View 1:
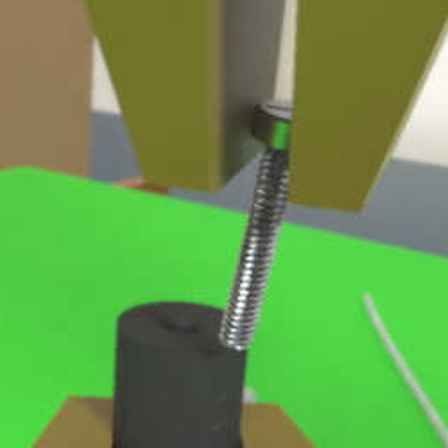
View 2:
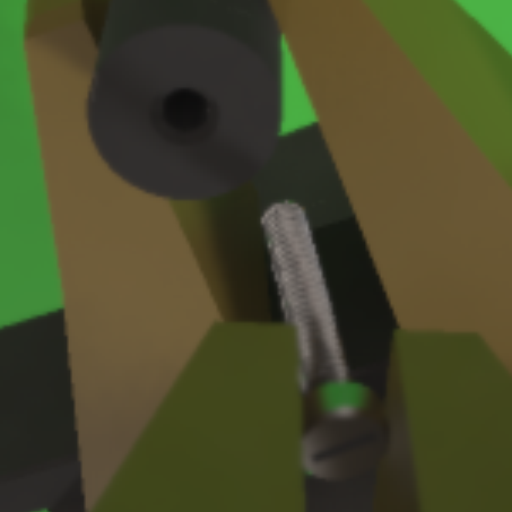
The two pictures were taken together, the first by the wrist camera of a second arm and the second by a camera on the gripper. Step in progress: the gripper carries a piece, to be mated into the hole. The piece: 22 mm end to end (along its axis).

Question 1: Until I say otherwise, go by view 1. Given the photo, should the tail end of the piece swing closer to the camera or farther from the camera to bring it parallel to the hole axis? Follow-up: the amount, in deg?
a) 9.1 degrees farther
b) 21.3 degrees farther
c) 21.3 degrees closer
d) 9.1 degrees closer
a
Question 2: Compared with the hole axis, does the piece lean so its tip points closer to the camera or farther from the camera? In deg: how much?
9.1 degrees farther
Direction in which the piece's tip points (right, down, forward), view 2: [-0.16, -0.52, 0.84]
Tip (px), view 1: (234, 341)
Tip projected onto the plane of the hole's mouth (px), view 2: (283, 202)
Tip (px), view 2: (283, 217)
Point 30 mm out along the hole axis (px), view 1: (205, 10)
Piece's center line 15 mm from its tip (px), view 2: (322, 368)
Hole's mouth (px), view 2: (184, 114)
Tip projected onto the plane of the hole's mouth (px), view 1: (232, 362)
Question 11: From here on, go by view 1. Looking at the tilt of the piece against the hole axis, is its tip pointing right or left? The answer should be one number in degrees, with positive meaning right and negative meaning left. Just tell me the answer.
-6.9
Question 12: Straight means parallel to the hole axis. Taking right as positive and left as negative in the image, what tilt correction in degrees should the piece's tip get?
6.9°
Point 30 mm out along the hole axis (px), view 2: (155, 381)
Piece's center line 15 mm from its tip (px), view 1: (272, 187)
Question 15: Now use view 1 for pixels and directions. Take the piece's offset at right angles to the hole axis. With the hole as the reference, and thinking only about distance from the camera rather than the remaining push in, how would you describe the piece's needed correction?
Further from the camera
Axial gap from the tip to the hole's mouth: 2.1 mm
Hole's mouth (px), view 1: (182, 324)
